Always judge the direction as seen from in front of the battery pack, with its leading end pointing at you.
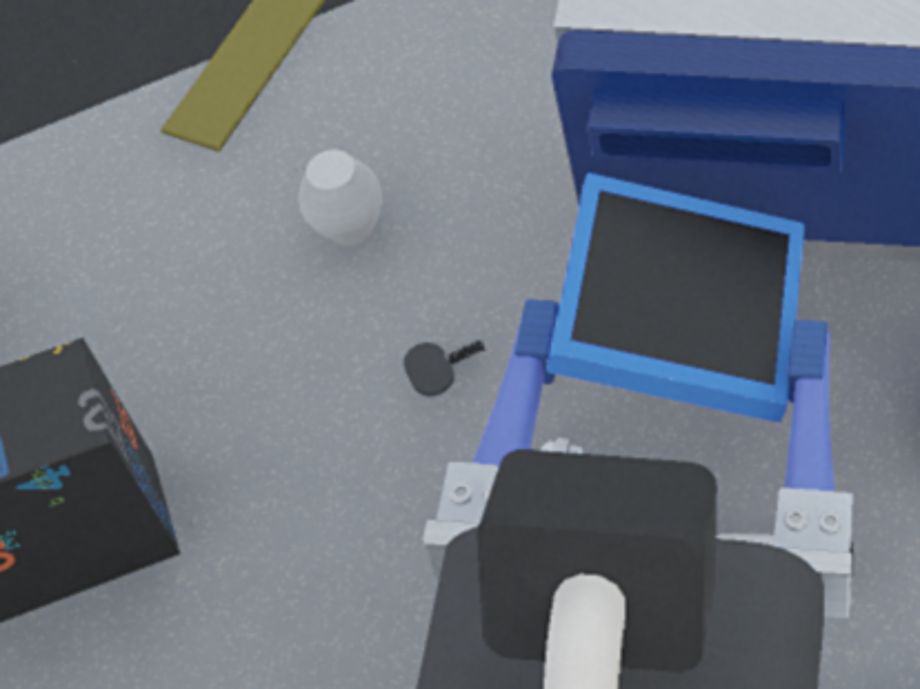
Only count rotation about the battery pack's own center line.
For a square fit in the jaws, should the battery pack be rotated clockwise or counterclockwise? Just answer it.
Clockwise

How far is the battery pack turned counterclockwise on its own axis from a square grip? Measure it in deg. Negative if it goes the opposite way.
14
